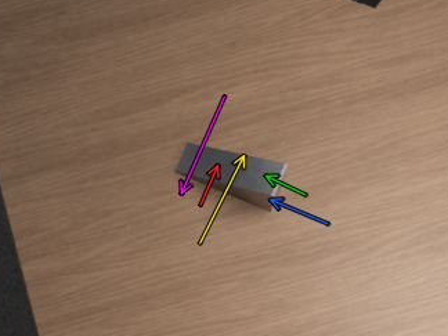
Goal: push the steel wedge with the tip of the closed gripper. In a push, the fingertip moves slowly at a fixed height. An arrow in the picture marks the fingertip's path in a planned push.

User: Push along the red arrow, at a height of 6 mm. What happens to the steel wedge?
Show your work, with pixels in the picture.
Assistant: The push goes from (200, 205) to (217, 165).
In the picture, it goes mostly up.
The center of mass is at (243, 177).
The push's line passes left of the center of mass.
Pushing up, left of the center of mass, turns it clockwise.
Answer: It slides, and turns clockwise by about 30° (seen from above).
